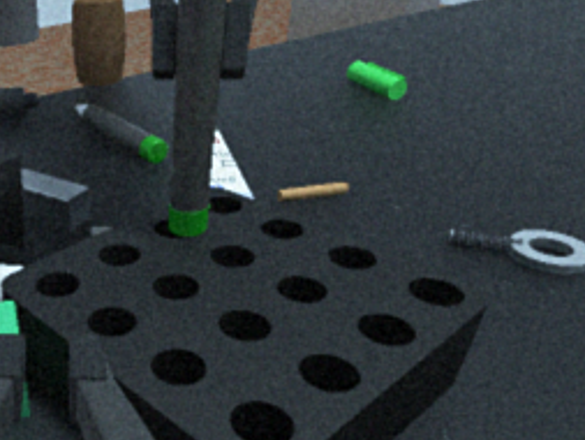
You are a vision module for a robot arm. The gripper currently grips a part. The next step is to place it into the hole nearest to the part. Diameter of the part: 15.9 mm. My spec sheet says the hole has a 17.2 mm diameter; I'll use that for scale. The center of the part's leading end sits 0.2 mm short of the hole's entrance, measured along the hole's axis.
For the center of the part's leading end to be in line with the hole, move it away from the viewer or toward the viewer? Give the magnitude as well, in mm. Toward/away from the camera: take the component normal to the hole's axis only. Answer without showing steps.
0 mm
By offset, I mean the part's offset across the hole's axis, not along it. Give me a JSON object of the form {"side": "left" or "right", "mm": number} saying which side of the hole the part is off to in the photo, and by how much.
{"side": "right", "mm": 6}
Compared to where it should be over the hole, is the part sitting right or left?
right
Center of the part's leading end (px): [187, 228]
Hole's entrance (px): [174, 228]
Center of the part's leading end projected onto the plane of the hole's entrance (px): [187, 228]
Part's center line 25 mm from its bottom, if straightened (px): [191, 172]
